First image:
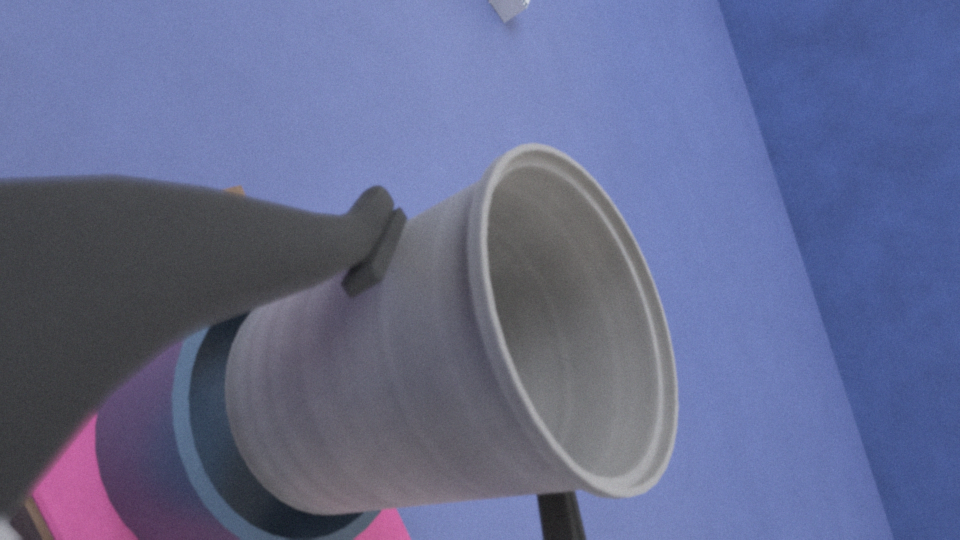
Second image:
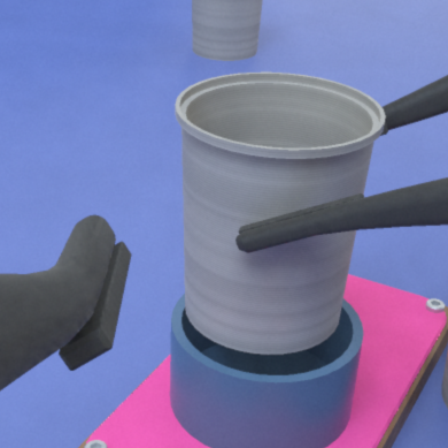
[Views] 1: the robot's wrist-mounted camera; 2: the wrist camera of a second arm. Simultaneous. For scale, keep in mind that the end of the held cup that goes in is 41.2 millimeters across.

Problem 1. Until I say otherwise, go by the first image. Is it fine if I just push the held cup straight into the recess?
Yes. It's lined up and straight, so slide it straight in.
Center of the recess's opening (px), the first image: (306, 405)
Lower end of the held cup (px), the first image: (326, 395)
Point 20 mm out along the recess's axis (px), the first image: (382, 381)
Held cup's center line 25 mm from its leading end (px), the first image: (426, 363)
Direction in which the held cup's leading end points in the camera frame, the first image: [-0.77, 0.31, 0.56]
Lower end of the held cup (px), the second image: (262, 307)
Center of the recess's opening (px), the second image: (266, 321)
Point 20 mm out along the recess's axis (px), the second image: (272, 257)
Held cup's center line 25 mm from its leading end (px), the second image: (269, 225)
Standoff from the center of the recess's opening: 4 mm
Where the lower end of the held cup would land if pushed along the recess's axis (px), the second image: (260, 320)
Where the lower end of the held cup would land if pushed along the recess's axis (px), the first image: (312, 399)
